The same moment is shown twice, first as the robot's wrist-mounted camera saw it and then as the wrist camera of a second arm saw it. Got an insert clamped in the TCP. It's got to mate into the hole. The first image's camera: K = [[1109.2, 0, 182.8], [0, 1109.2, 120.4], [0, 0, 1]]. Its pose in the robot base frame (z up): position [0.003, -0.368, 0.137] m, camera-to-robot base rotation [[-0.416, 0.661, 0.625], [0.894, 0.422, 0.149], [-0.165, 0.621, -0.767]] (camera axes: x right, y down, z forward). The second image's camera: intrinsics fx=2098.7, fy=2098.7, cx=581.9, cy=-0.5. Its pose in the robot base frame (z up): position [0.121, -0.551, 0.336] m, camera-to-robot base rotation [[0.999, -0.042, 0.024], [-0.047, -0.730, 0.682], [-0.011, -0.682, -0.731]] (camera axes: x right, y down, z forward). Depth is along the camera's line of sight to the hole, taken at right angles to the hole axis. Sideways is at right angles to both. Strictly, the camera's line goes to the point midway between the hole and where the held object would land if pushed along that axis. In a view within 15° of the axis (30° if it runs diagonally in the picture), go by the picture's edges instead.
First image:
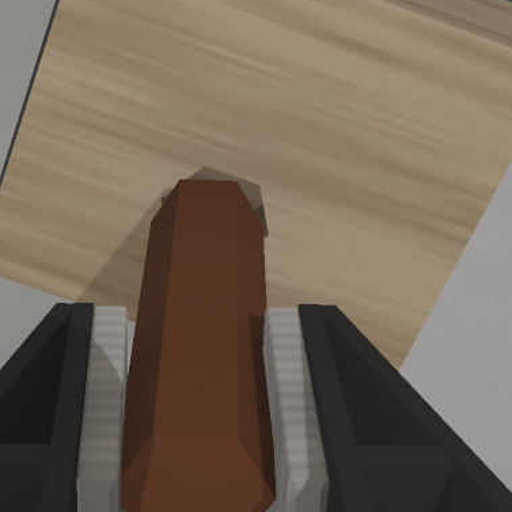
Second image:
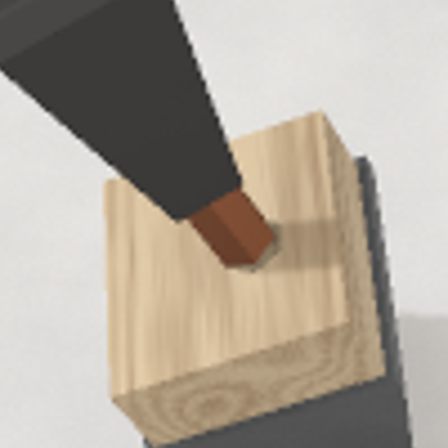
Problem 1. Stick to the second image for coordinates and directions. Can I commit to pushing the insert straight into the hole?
No. Tilt the insert's back end 2 deg nearer to the camera, pivoting on its tip. Turn it 18 deg clockwise, as seen from its back end. Move the insert 1 mm to the right and 1 mm further from the camera. Then slide it straight in.
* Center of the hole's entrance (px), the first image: [214, 216]
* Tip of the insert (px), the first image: [206, 223]
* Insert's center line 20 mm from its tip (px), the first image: [200, 345]
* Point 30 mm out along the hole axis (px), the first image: [191, 422]
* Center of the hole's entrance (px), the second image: [252, 245]
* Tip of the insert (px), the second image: [245, 241]
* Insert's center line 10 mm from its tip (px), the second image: [217, 207]
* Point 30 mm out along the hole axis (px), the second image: [175, 139]
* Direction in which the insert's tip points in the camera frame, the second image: [0.32, 0.63, 0.71]
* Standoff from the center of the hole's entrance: 2 mm
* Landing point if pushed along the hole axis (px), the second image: [250, 249]
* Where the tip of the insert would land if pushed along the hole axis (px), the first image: [208, 211]
